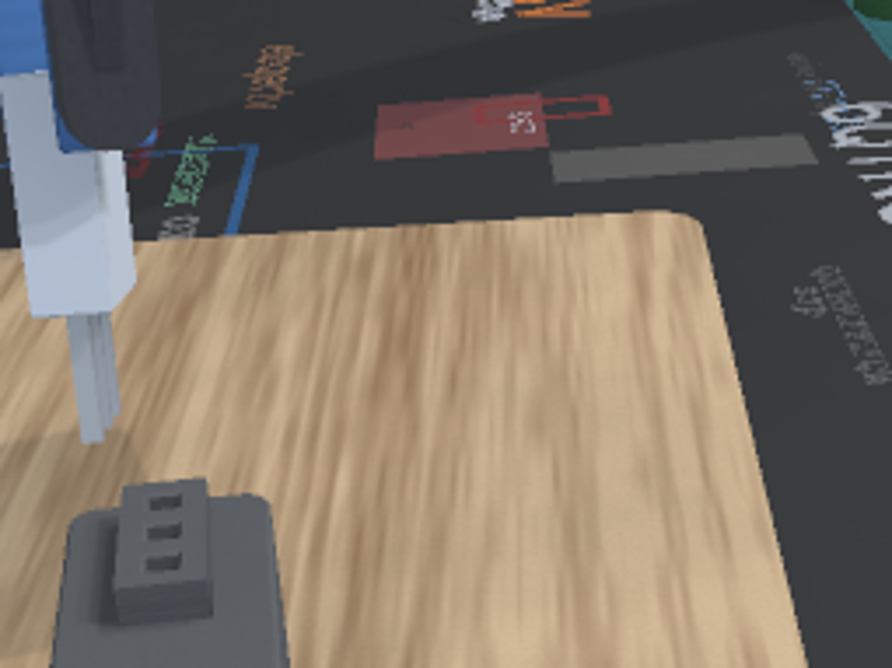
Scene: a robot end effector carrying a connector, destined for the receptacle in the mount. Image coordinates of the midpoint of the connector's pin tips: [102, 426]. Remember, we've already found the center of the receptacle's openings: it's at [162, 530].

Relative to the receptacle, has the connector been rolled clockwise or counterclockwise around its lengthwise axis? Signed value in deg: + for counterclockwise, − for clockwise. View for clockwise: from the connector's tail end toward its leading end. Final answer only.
-3
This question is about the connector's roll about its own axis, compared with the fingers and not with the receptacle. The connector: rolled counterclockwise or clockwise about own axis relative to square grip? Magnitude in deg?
21° clockwise
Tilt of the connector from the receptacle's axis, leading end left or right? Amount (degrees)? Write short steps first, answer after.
Leading end at [102, 426]
20 mm back along its center line: [81, 255]
If it were straight, that would be at [73, 264]
The difference has a component of 9.4 px right
At about 8.74 px/mm, that's 9.4 / 8.74 = 1.1 mm
Its tail end leans asin(1.1 / 20) = 3° that way, so its leading end points left
=> 3° left
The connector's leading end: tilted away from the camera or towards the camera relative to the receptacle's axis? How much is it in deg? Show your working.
If it were straight, the connector would be seen about 66° from end-on
It's seen about 79° from end-on
Its tail end leans 79 - 66 = 13° away from the camera, so its leading end points towards the camera
=> 13° towards
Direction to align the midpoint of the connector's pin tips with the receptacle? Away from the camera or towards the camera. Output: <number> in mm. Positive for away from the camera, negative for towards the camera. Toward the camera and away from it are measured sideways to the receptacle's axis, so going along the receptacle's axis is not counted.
-3.1
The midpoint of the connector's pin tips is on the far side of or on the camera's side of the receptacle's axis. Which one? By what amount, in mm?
3.1 mm to the far side
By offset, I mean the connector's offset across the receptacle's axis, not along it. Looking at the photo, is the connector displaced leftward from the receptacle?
Yes
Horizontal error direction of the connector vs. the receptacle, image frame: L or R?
L
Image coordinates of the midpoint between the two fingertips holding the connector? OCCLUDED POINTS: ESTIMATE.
[77, 145]
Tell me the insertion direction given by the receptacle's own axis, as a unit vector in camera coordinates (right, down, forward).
[0.09, 0.80, 0.59]
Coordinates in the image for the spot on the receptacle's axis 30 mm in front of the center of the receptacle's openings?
[123, 295]
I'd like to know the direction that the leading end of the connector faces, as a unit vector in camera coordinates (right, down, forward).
[0.07, 0.92, 0.39]
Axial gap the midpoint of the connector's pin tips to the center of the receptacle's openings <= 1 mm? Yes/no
no
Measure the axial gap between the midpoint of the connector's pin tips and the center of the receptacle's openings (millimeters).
13.3
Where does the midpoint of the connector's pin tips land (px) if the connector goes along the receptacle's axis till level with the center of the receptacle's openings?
[120, 525]
